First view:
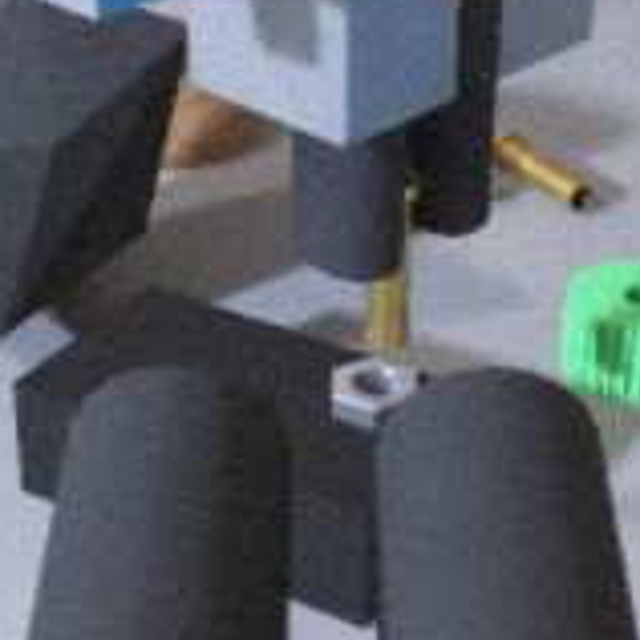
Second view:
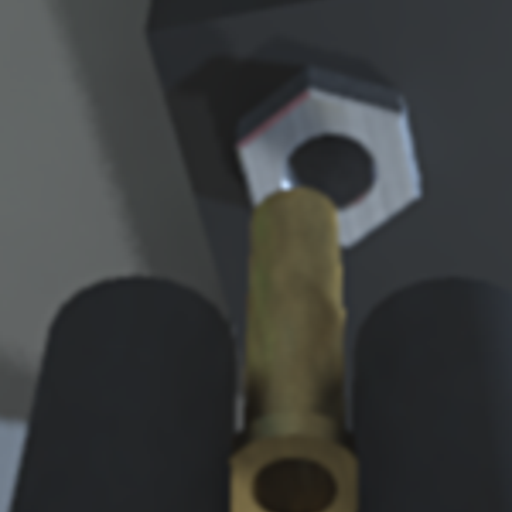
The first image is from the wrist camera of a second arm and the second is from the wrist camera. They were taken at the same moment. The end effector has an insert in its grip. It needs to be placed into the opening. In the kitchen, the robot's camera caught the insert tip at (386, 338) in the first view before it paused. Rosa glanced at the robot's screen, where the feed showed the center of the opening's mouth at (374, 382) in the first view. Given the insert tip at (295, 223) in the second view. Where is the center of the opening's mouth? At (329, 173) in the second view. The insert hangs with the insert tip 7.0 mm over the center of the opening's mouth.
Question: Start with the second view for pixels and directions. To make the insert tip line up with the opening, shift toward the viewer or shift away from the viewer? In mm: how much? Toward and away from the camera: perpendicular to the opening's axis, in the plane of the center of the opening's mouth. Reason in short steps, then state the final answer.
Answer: The second view: leading end at (295, 223), opening at (329, 173)
The first view: leading end at (386, 338), opening at (374, 382)
Let g be the gap along the axis, d the offset away from the second view's camera, and s the offset to the right in the second view
s ≈ -2.8 mm
In the second view it looks 3.9 mm out along the axis: 0.55 g + 0.84 d + 0.02 s = 3.9
In the first view it looks 7.1 mm out along the axis: 0.84 g + 0.35 d - 0.41 s = 7.1
Solving: g = 7.0 mm, d = 0.1 mm
=> 0.1 mm toward
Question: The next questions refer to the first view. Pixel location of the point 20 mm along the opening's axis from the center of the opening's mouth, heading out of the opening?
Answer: (377, 274)
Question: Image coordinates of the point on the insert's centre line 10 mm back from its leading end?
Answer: (388, 284)
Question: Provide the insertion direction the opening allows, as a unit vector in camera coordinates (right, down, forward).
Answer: [-0.01, 0.89, 0.46]
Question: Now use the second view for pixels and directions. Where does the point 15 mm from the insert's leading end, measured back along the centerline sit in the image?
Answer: (294, 345)
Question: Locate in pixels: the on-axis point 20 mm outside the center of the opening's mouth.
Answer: (334, 325)
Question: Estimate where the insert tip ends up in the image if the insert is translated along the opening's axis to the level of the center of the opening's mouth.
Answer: (295, 174)
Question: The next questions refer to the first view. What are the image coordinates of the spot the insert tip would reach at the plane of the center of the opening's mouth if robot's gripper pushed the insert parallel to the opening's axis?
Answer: (385, 374)
